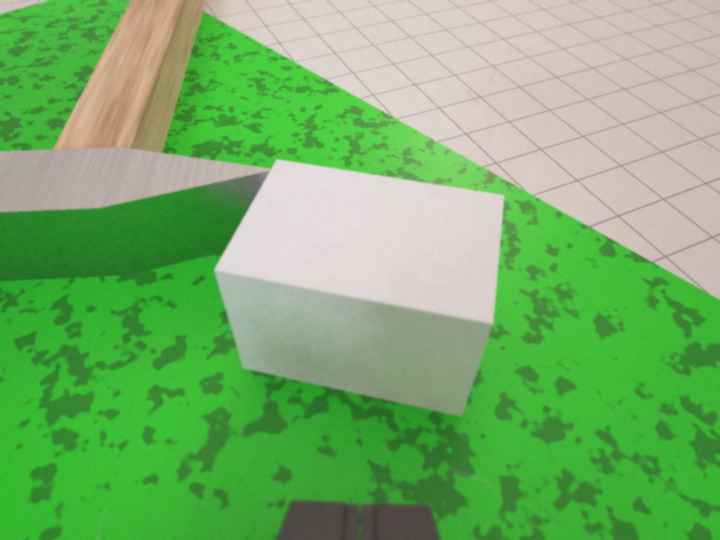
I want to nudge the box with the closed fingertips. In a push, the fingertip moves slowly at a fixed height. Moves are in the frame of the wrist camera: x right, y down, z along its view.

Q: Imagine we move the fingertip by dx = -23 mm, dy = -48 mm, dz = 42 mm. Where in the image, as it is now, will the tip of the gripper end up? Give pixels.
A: (268, 258)

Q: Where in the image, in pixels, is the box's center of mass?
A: (367, 285)

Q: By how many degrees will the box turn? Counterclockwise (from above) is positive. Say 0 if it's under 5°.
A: -29

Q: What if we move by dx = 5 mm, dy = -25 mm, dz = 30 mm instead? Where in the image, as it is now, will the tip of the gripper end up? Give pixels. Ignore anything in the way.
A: (383, 360)

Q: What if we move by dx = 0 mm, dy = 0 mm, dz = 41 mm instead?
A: (358, 453)

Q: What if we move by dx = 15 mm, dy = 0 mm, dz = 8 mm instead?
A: (442, 517)

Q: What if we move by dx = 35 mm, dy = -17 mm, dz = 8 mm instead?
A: (550, 422)
